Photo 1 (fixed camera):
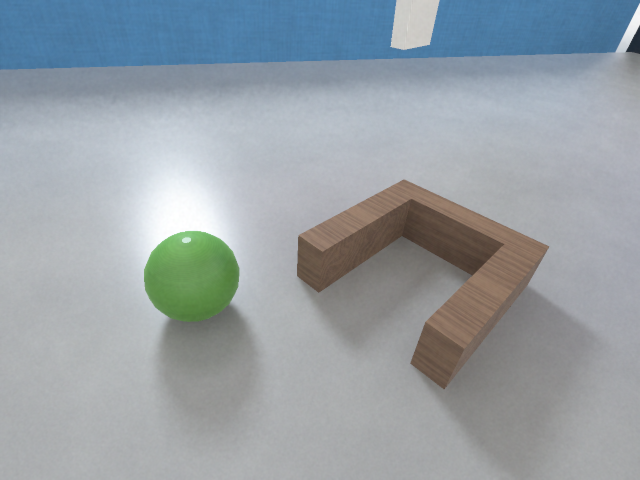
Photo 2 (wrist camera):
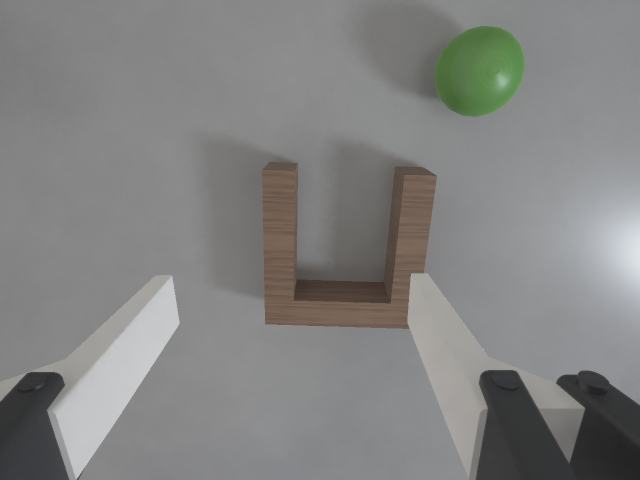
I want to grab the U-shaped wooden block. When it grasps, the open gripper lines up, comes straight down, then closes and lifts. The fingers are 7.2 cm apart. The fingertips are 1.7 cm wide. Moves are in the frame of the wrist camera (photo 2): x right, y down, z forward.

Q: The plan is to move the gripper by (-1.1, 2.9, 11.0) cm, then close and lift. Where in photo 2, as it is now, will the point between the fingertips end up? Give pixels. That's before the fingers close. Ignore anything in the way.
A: (287, 319)

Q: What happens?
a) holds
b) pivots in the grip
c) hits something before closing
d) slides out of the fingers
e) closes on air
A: c

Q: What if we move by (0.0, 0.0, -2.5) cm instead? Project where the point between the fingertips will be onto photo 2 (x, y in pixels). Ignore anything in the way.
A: (284, 315)

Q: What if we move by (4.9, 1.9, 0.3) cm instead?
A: (447, 356)
